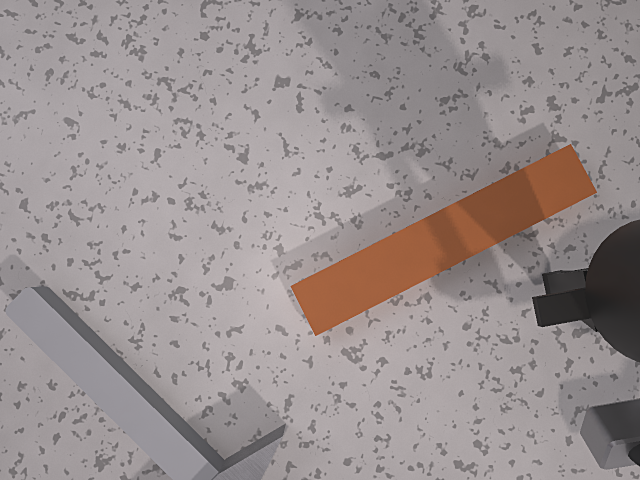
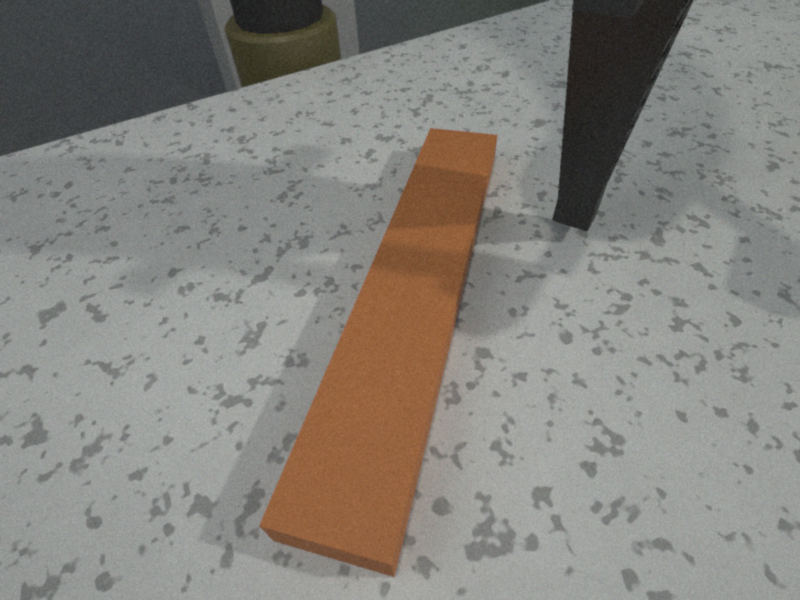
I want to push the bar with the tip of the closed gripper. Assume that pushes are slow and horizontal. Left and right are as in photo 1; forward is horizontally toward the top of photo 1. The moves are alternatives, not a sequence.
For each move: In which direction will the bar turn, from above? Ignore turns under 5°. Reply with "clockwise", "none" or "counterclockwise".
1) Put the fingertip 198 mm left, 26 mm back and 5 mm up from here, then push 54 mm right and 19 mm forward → none
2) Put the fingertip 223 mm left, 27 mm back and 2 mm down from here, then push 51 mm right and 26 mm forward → none
